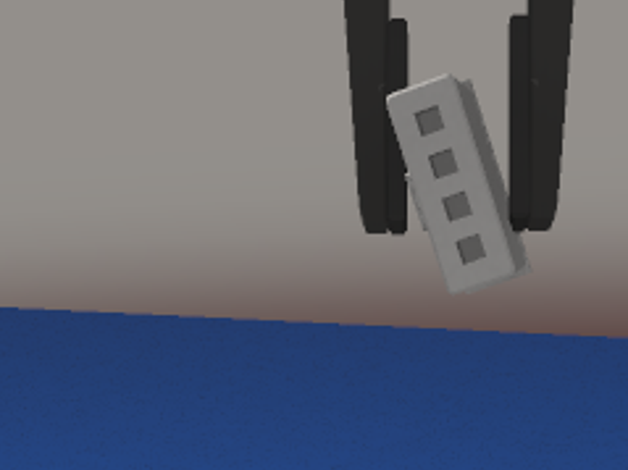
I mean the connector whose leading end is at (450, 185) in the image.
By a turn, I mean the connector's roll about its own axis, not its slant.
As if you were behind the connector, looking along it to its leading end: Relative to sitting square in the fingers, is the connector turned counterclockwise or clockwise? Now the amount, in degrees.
17.9° clockwise
